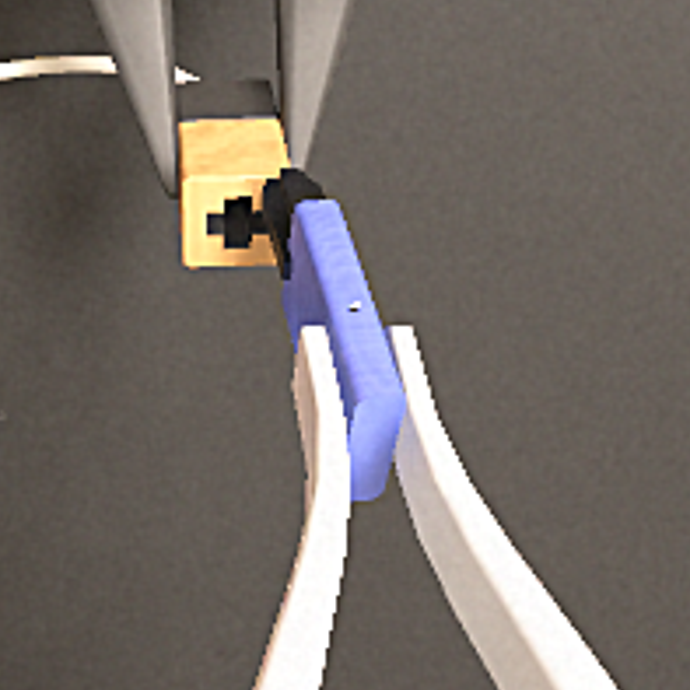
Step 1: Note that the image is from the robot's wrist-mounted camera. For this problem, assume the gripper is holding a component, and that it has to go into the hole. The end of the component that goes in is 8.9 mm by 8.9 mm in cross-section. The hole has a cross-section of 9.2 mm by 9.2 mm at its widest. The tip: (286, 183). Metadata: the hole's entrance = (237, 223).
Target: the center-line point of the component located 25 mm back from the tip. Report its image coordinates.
(323, 299)

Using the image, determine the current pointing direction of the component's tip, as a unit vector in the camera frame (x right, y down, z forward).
[-0.06, -0.73, 0.68]

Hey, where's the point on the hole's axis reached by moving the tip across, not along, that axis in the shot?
(237, 225)

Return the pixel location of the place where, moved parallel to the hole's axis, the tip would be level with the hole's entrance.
(285, 181)

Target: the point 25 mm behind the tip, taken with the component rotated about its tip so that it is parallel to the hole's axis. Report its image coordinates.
(306, 283)

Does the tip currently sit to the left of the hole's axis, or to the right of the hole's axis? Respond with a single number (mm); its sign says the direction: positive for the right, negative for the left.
8.4

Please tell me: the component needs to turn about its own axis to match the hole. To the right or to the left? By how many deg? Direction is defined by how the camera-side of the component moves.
2.7° left

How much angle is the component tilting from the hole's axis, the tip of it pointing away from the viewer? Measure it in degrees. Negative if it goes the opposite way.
-8.1

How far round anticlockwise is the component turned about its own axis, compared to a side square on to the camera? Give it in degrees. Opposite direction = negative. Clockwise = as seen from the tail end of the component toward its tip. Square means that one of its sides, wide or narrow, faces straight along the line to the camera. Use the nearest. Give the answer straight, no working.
-19.6

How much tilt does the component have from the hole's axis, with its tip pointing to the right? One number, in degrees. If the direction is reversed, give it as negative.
-4.7

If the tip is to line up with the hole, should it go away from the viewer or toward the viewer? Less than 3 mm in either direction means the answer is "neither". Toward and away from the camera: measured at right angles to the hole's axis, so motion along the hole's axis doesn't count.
Away

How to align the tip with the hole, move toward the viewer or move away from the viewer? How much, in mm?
6.1 mm away

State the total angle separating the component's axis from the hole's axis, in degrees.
9.4
